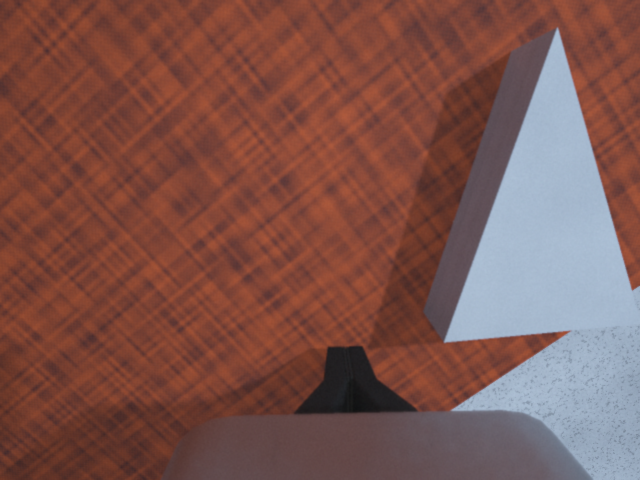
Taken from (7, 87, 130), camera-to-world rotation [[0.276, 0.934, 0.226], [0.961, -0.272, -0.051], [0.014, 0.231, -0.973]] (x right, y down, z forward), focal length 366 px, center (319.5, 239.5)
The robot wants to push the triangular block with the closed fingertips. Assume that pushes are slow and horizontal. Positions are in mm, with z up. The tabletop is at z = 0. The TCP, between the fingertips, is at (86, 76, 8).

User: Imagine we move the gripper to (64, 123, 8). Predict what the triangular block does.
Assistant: It slides, and turns counterclockwise by about 15° (seen from above).
